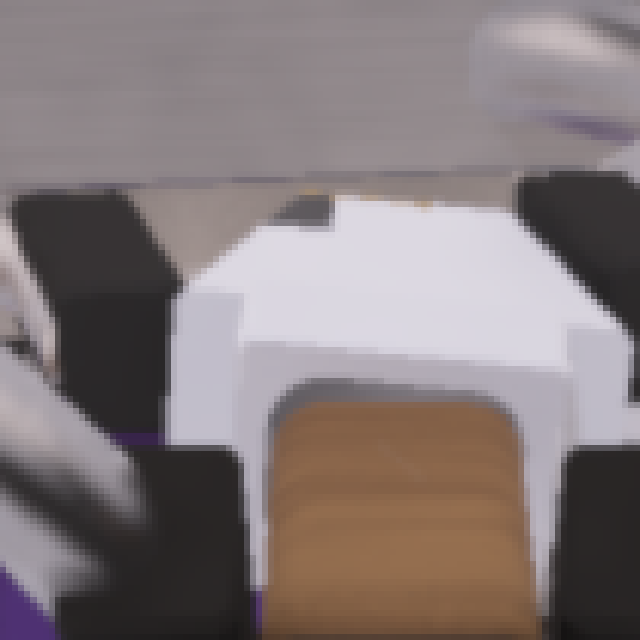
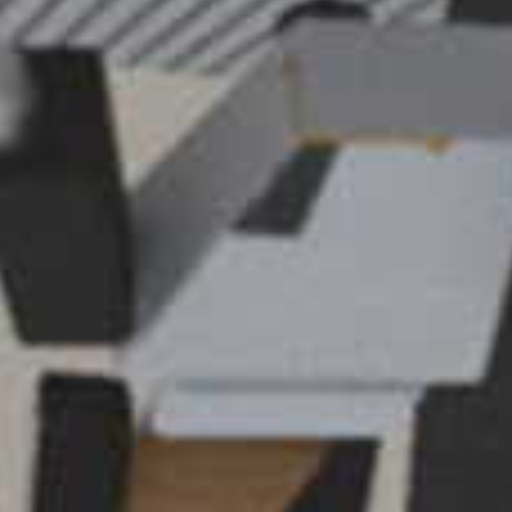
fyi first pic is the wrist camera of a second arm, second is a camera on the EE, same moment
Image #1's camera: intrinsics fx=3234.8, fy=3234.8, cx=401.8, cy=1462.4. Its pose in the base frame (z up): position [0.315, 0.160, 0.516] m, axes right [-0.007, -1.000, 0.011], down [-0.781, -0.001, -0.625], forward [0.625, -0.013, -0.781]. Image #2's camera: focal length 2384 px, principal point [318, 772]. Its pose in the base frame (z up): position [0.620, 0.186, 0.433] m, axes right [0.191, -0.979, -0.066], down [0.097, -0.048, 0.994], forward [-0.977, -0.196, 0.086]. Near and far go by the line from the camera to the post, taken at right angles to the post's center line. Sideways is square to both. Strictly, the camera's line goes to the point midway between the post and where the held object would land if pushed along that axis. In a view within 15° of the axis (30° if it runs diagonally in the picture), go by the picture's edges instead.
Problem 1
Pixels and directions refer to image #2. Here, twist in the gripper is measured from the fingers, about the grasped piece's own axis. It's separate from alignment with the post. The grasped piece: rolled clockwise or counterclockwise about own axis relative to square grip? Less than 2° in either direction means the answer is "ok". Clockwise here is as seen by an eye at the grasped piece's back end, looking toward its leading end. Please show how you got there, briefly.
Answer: Across its leading end, its midline runs from [144, 341] to [387, 344]
Square in the fingers, that would run from [144, 332] to [387, 353]
So it's rolled about 4° counterclockwise
So: Counterclockwise
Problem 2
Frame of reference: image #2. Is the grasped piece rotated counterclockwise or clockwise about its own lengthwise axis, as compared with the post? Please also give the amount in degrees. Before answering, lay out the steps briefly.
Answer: Across its leading end, its midline runs from [144, 341] to [387, 344]
Matched to the post, that would run from [144, 332] to [387, 354]
So it's rolled about 5° counterclockwise
So: Counterclockwise, 5°
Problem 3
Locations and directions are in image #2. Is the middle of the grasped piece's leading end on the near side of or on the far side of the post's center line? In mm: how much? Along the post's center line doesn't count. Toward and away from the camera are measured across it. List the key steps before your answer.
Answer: Image #2: leading end at [267, 343], post at [258, 382]
Image #1: leading end at [393, 478], post at [396, 477]
Let g be the gap along the axis, d the offset away from image #2's camera, and s the offset to the right in image #2
s ≈ -0.8 mm
In image #2 it looks 2.6 mm out along the axis: 0.36 g + 0.93 d + 0.01 s = 2.6
In image #1 it looks -0.1 mm out along the axis: 0.34 g - 0.86 d + 0.39 s = -0.1
Solving: g = 3.9 mm, d = 1.3 mm
So: Far side, 1.3 mm
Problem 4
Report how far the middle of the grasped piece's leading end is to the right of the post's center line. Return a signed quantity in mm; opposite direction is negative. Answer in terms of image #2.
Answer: -0.8
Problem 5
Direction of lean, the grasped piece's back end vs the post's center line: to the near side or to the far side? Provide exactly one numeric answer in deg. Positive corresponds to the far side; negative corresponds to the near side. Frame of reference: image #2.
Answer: 1
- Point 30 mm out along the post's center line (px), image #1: [392, 293]
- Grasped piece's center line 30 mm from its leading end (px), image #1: [400, 304]
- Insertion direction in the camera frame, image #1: [0.01, 0.60, -0.80]
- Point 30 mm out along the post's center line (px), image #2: [351, 216]
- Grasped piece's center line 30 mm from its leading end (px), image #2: [376, 159]
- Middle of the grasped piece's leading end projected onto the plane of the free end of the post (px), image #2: [257, 362]
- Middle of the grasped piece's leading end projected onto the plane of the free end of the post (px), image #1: [393, 506]
